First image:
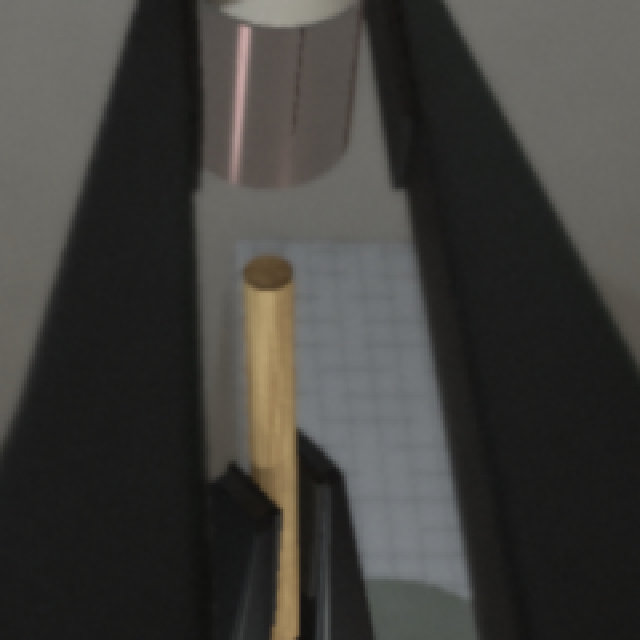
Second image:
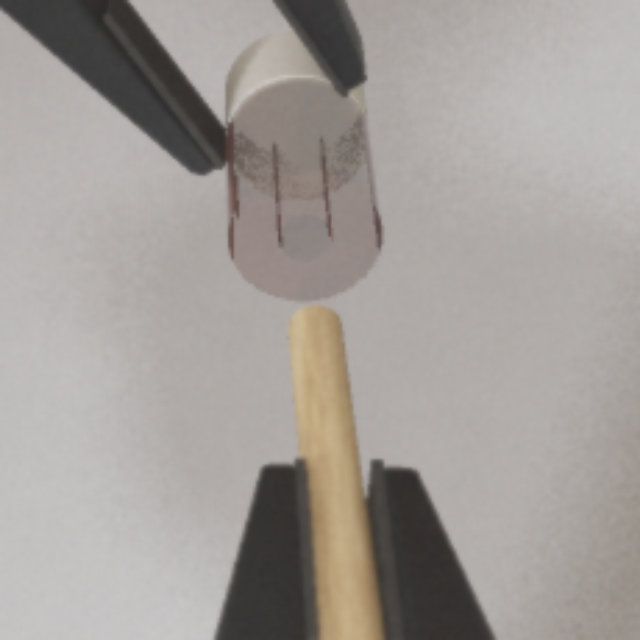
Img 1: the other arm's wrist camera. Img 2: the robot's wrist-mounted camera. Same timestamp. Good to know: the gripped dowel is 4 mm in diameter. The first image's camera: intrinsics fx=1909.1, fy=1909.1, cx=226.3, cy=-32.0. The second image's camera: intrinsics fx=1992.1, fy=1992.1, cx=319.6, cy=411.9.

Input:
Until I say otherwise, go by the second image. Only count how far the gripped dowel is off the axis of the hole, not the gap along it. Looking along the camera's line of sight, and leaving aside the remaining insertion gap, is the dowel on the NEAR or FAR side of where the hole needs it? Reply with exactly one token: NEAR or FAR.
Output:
NEAR

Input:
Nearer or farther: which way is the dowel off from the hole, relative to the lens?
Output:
Nearer

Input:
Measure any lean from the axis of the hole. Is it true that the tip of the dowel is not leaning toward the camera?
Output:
Yes
